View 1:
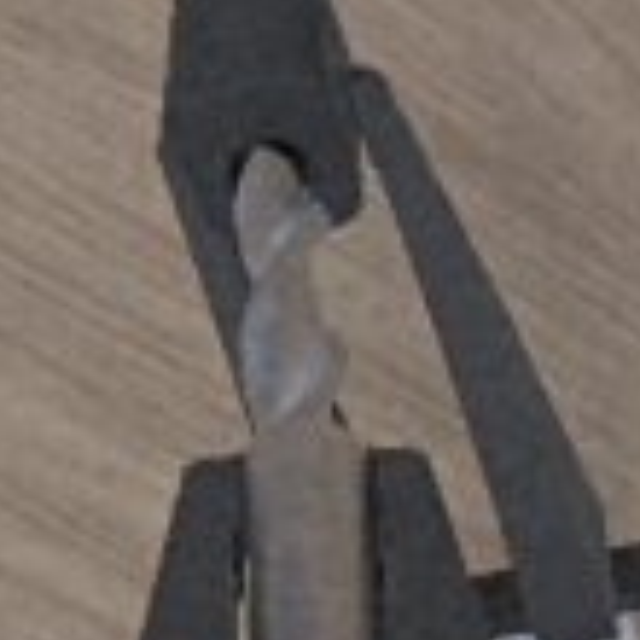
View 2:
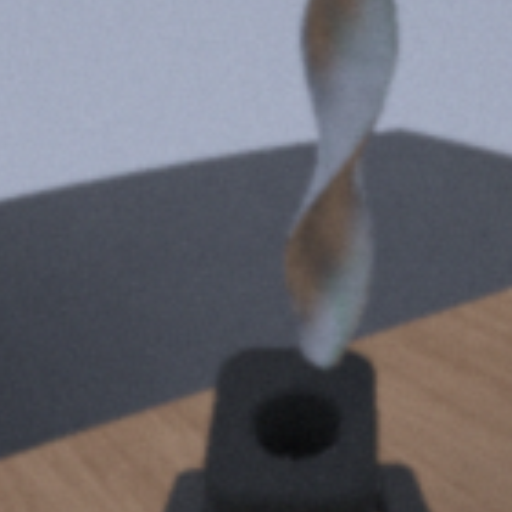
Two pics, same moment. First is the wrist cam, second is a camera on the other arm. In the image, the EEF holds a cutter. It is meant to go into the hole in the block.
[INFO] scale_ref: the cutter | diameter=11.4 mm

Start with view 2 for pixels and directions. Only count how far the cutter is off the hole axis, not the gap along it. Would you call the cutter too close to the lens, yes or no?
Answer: No
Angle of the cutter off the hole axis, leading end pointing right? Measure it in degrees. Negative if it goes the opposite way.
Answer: -8
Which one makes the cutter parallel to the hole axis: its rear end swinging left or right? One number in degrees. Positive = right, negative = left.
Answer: -8
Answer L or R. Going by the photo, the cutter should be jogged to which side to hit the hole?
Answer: L
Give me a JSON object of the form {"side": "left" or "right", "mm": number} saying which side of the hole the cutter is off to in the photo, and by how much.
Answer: {"side": "right", "mm": 3.2}
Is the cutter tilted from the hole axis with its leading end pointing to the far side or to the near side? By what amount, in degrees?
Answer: Near side, 13 deg
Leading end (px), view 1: [278, 181]
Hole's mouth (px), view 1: [272, 176]
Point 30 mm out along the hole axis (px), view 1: [270, 346]
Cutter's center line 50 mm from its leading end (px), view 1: [301, 430]
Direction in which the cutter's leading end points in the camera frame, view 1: [0.06, -0.59, 0.81]
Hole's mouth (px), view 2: [297, 422]
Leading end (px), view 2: [318, 345]
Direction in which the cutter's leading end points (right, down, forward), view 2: [-0.02, 0.84, 0.54]
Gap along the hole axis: 8.2 mm
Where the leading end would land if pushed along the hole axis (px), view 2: [319, 389]
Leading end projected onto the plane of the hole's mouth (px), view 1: [278, 139]
